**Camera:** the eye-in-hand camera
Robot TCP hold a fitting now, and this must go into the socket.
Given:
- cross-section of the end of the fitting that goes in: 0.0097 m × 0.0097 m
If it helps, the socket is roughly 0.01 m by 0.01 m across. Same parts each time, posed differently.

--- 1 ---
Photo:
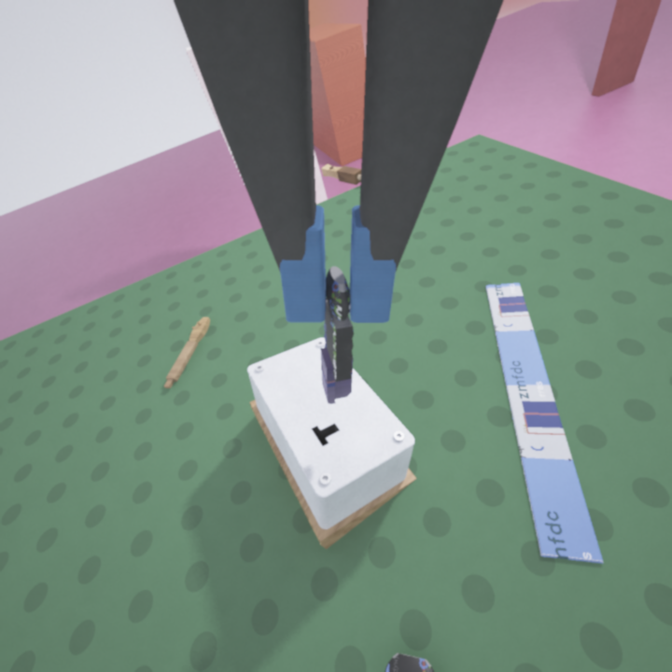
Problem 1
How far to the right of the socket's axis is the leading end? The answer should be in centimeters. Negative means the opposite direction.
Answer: 0.5

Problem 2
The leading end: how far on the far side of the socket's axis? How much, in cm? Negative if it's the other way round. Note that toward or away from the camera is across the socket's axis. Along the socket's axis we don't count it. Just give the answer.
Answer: 0.1

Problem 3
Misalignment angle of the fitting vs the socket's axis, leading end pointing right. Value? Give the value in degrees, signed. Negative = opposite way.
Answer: -1

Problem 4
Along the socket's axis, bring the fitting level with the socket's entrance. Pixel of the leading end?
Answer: [338, 429]

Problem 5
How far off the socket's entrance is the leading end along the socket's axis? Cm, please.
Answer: 2.2 cm

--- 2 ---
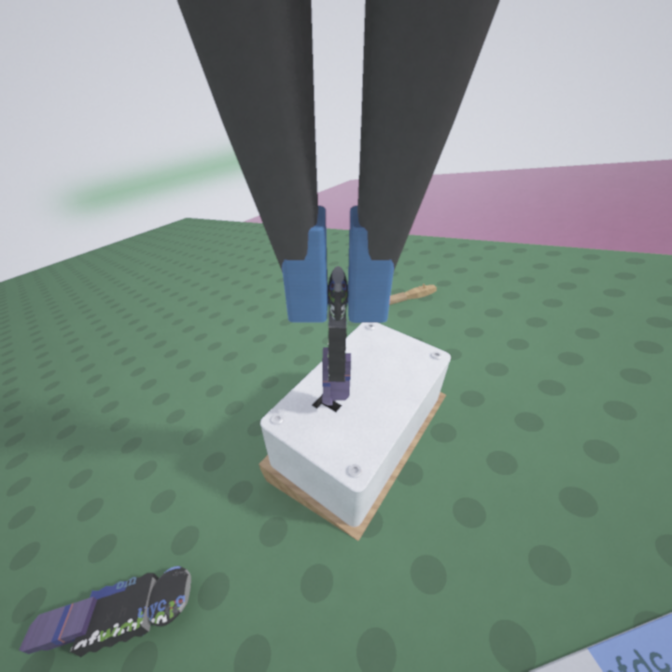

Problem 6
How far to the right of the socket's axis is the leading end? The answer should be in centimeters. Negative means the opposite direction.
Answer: 0.3

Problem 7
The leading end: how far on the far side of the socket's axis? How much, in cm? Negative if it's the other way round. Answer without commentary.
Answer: -0.2

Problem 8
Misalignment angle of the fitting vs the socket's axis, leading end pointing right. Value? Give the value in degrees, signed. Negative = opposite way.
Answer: 0

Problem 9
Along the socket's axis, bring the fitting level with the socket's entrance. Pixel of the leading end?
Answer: [336, 407]

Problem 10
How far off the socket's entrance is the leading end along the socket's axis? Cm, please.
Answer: 0.6 cm

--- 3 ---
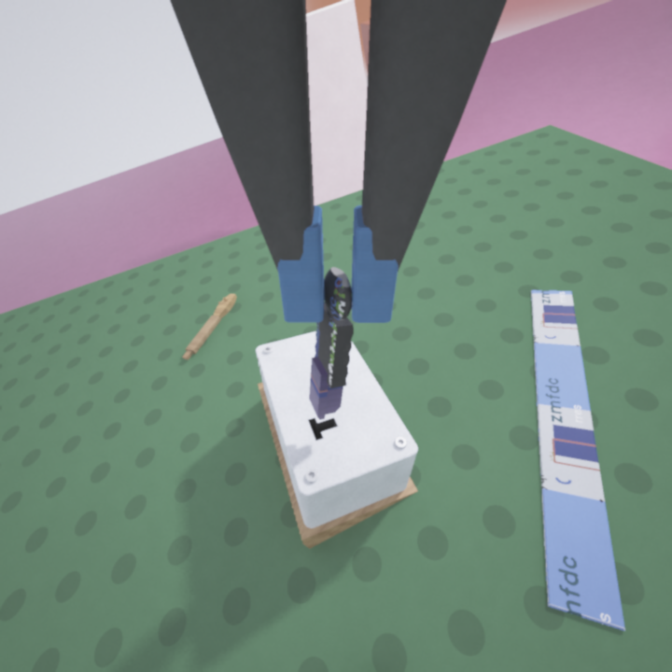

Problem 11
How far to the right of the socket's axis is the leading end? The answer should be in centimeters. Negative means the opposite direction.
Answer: 0.1

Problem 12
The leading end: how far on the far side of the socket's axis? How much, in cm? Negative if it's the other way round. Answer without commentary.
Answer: -0.2

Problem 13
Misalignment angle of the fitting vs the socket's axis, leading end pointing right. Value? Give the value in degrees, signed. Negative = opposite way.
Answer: -6

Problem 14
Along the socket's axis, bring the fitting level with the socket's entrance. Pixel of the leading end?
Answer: [326, 430]

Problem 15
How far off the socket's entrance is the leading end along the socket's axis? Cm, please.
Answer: 1.2 cm

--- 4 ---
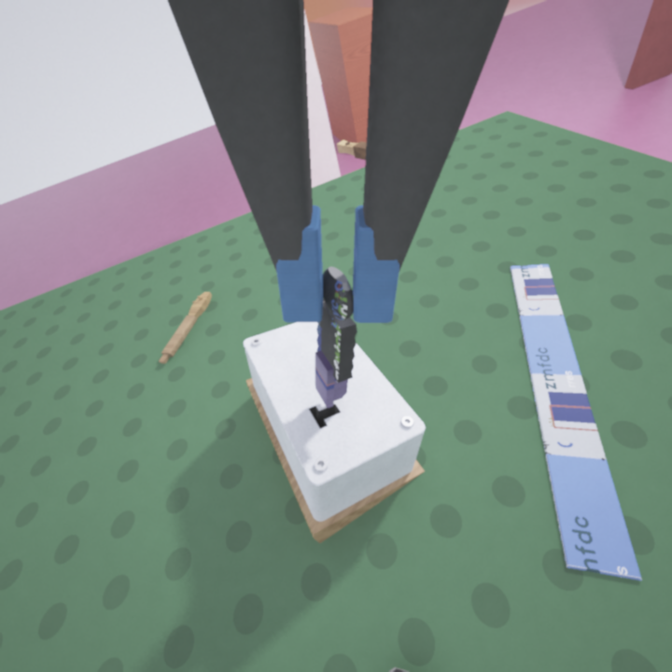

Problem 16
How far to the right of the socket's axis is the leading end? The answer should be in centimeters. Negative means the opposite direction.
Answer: 0.2

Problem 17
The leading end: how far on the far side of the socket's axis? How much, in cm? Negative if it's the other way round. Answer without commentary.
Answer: 0.4

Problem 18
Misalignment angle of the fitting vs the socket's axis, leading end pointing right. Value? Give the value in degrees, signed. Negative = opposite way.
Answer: -2

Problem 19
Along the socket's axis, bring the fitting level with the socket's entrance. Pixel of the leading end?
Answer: [332, 403]

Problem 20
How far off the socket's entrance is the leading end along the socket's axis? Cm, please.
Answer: 0.3 cm
